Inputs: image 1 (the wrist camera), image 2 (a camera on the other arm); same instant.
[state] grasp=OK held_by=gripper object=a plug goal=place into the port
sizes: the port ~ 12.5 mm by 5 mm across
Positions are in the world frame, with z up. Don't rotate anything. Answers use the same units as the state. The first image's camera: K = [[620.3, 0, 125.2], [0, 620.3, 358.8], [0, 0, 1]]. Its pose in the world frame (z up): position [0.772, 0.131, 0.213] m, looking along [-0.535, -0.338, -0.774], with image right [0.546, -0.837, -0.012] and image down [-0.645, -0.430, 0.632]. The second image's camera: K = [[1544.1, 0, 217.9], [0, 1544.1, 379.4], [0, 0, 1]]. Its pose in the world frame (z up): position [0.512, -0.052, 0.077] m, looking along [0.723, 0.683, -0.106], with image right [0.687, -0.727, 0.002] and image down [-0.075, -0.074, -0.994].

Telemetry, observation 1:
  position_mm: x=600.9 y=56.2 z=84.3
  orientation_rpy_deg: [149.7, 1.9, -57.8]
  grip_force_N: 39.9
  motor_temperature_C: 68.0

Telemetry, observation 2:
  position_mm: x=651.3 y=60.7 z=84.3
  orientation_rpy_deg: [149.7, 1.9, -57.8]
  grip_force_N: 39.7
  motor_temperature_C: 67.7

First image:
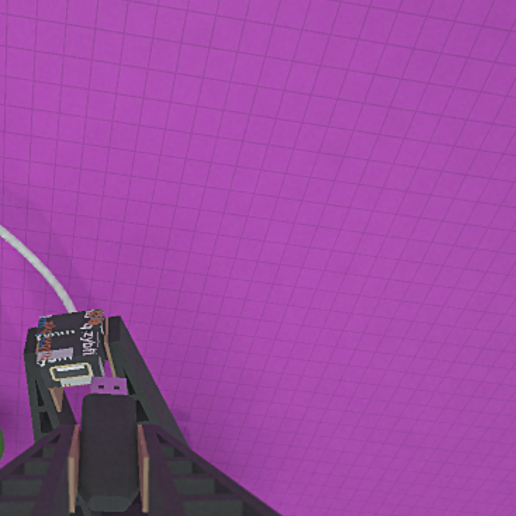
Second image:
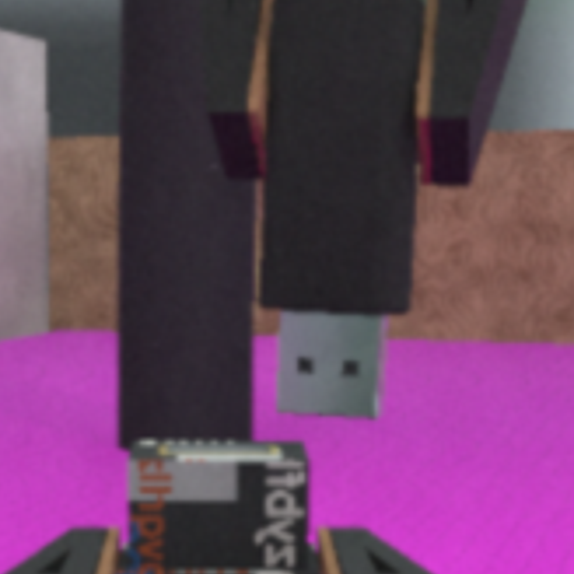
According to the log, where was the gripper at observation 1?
x=600.9 y=56.2 z=84.3
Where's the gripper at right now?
x=651.3 y=60.7 z=84.3
